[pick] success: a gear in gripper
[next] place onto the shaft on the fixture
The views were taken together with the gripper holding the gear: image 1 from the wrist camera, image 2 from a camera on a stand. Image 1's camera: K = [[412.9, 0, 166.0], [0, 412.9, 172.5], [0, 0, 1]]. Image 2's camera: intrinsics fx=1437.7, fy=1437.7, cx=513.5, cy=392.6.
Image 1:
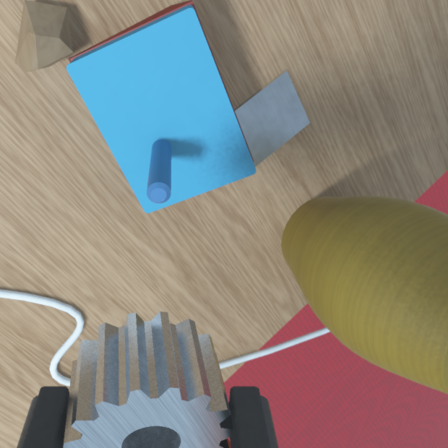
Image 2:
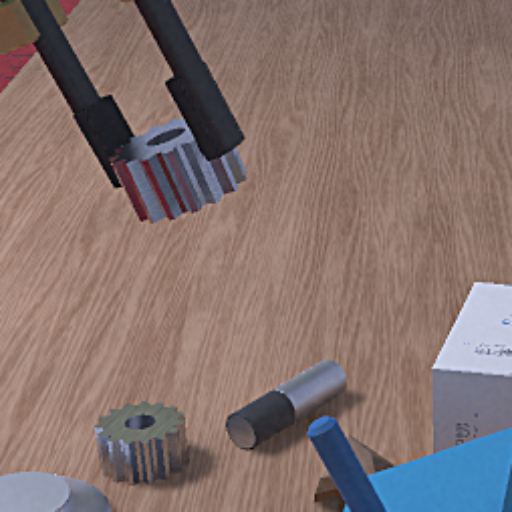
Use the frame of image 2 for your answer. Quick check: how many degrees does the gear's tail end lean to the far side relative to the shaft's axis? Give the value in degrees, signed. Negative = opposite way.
-5
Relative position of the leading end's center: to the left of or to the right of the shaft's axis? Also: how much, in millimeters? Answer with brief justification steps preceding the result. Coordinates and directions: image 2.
Leading end at [192, 195], shaft at [319, 422]
Gap along the axis ≈ 90.2 mm
Pushed straight on, it lands at [318, 422]
Its miss has a component of 1.0 px left
Scale that way ≈ 2.88 px/mm
Offset = 1.0 / 2.88 = 0.3 mm
Answer: 0.3 mm left
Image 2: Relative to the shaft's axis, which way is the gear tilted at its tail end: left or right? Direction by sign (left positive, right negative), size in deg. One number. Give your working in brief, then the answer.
Leading end at [192, 195]
20 mm back along its center line: [166, 139]
If it were straight, that would be at [161, 140]
The difference has a component of 5.2 px right
At about 3.16 px/mm, that's 5.2 / 3.16 = 1.6 mm
Its tail end leans asin(1.6 / 20) = 5° that way, so its leading end points left
Answer: -5
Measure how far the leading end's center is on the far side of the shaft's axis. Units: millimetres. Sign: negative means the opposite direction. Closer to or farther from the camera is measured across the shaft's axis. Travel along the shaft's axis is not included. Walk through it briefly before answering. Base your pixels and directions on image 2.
Image 2: leading end at [192, 195], shaft at [319, 422]
Image 1: leading end at [145, 364], shaft at [158, 195]
Let g be the gap along the axis, d the offset away from image 2's camera, and s the offset to the right in image 2
s ≈ -0.3 mm
In image 2 it looks 84.6 mm out along the axis: 0.94 g + 0.35 d = 84.6
In image 1 it looks -0.6 mm across the axis (right is positive): -0.8 d + 0.6 s = -0.6
Solving: g = 89.8 mm, d = 0.5 mm
Answer: 0.5
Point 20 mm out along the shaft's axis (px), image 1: [157, 219]
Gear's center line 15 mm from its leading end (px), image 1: [149, 419]
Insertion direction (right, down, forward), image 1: [0.02, -0.46, 0.89]
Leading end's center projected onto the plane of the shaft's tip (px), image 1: [157, 195]
